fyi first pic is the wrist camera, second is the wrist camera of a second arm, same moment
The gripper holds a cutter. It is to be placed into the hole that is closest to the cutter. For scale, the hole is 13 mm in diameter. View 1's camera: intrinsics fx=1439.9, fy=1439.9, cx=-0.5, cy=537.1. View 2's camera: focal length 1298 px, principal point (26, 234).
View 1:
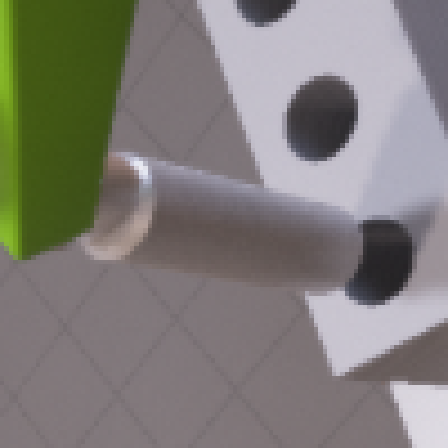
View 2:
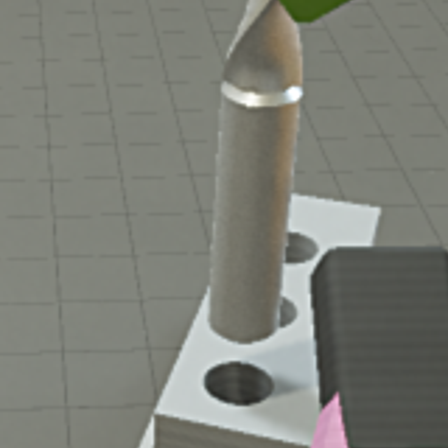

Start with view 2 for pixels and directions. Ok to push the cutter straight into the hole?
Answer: Yes. It's lined up and straight, so guide it straight in.
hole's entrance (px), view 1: (374, 261)
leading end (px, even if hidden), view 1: (327, 251)
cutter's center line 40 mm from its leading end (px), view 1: (150, 214)
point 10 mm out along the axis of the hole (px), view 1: (338, 254)
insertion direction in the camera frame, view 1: [0.70, -0.03, 0.72]
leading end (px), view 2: (242, 327)
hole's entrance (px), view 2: (238, 383)
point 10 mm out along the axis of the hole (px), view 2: (241, 339)
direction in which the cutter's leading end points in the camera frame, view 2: [0.03, 0.84, 0.53]
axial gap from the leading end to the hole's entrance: 12.7 mm
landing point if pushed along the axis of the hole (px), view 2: (238, 382)
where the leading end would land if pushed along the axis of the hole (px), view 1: (374, 261)
